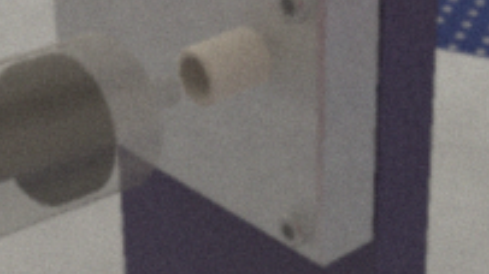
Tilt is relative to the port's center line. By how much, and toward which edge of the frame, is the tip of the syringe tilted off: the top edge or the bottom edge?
3° toward the bottom edge
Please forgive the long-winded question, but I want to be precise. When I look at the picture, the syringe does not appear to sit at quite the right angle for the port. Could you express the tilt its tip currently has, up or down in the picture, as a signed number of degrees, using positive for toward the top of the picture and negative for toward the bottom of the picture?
-3°
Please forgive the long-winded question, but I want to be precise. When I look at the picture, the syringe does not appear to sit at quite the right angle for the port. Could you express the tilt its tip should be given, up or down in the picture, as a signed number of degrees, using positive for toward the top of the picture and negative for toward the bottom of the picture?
+3°
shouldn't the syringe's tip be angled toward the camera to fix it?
yes
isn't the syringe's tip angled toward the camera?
no
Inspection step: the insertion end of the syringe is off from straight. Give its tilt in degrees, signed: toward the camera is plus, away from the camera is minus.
-5°
